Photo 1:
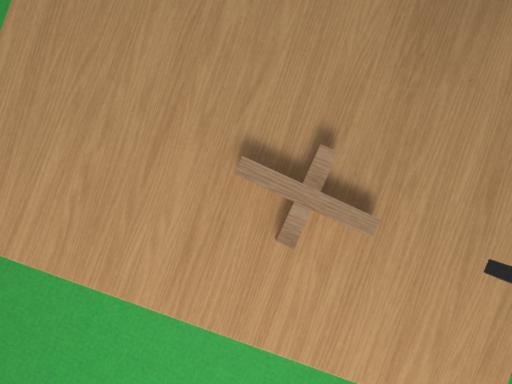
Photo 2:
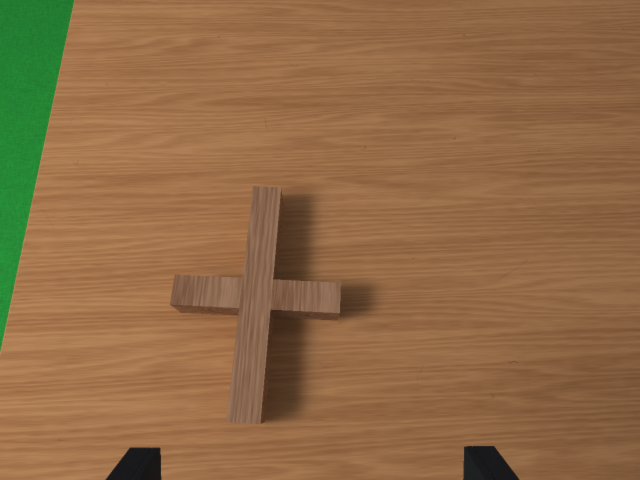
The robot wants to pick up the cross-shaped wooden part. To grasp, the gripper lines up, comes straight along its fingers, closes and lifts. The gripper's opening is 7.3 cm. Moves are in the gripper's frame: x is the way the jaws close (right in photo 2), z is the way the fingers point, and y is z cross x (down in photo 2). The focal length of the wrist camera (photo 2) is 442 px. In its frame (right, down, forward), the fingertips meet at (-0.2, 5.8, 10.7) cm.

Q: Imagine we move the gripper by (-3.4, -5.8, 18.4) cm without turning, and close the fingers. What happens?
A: It's held firmly, and lifts cleanly.

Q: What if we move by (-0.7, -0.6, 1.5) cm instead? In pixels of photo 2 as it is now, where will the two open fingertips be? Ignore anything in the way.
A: (154, 426) and (419, 425)

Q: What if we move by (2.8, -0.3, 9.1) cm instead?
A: (294, 347) and (457, 347)
